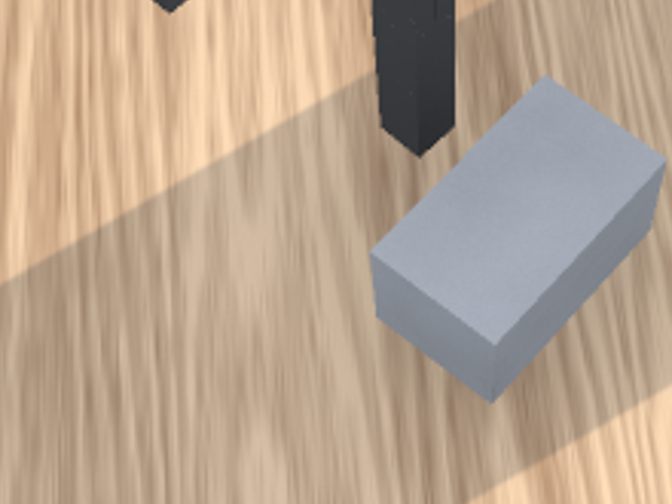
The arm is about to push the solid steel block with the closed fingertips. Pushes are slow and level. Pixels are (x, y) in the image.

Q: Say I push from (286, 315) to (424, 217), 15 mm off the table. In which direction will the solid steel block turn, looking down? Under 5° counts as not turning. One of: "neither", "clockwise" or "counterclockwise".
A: neither
